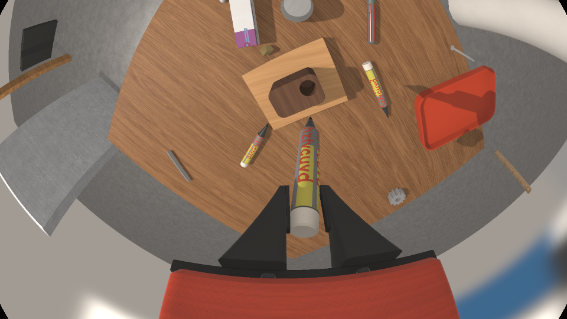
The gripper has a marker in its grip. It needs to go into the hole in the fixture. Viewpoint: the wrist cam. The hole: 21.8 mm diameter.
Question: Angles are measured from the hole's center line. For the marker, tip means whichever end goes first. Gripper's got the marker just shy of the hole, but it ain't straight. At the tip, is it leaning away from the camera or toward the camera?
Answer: Toward
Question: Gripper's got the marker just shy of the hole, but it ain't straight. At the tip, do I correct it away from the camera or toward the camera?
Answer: Away
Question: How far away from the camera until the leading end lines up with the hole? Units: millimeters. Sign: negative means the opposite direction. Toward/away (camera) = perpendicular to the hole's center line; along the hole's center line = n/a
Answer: -1.7
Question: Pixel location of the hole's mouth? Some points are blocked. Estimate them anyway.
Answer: [308, 88]
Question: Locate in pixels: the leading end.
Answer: [310, 117]
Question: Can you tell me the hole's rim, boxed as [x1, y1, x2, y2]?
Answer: [299, 80, 316, 96]
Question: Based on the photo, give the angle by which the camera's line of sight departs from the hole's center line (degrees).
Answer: 16
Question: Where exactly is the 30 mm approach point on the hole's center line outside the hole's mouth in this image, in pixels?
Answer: [309, 95]
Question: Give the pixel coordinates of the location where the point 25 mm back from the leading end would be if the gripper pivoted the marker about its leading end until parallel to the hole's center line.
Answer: [312, 130]
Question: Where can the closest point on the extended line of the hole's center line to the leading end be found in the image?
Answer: [314, 114]
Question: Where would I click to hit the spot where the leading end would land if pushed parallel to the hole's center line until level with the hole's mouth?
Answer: [305, 89]
